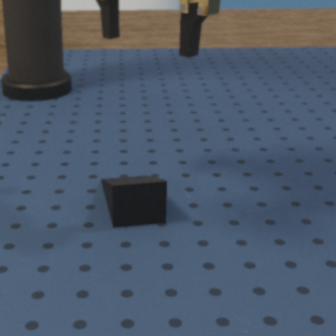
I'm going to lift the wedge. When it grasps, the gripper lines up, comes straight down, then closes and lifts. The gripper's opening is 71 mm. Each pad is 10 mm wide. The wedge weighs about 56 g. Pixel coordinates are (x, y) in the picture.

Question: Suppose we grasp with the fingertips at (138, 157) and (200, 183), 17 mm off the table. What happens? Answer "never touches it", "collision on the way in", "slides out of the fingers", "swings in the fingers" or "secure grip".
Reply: never touches it
